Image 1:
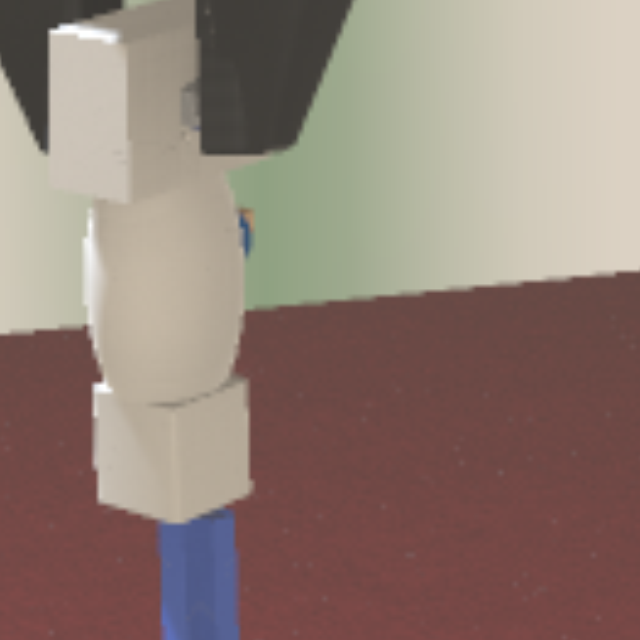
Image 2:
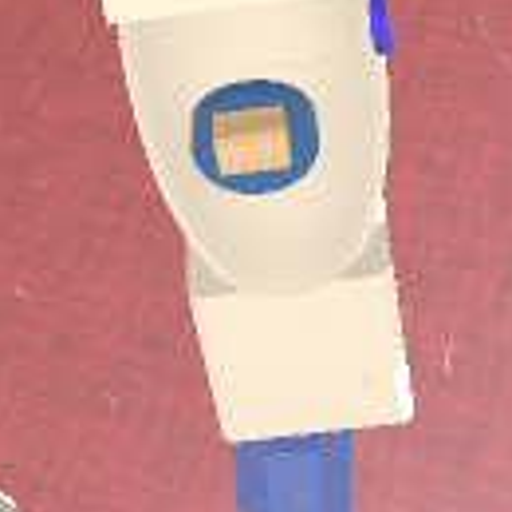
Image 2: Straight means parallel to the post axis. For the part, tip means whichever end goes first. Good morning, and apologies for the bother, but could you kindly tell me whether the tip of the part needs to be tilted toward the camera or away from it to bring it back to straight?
Away
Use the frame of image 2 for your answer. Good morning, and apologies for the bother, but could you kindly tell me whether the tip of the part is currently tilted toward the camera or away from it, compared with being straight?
Toward
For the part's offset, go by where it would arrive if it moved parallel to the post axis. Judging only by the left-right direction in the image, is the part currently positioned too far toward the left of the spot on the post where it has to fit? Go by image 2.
No
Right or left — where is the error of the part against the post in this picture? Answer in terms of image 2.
Right
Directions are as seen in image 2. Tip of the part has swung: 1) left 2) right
2
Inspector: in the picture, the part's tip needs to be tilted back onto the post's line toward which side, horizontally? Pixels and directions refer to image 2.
Left
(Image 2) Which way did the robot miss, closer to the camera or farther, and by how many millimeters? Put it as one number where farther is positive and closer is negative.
+1.7 mm
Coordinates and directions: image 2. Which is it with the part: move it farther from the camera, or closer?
Move it closer to the camera, 1.7 mm.
